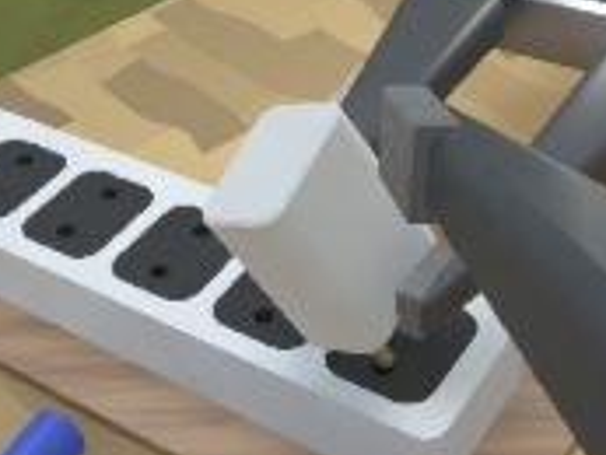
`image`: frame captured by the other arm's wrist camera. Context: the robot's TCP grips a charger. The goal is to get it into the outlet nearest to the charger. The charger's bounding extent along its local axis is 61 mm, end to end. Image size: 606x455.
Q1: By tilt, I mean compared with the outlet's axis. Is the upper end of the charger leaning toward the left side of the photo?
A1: Yes

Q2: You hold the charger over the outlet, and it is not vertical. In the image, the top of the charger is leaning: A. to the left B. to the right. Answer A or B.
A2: A
